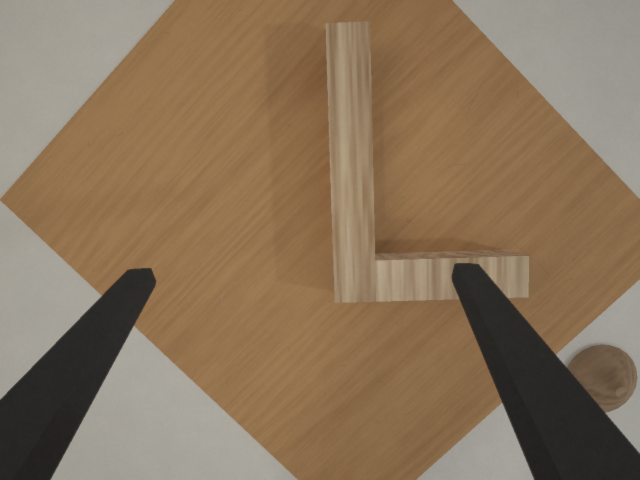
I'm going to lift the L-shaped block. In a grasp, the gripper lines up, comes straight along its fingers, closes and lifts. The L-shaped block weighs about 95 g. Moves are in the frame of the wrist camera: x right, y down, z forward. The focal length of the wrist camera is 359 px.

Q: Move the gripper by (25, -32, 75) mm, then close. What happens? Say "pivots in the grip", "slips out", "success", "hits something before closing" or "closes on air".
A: success

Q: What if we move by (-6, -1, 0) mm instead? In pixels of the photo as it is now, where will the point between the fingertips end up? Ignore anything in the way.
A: (285, 270)

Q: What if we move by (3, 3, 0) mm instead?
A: (311, 279)
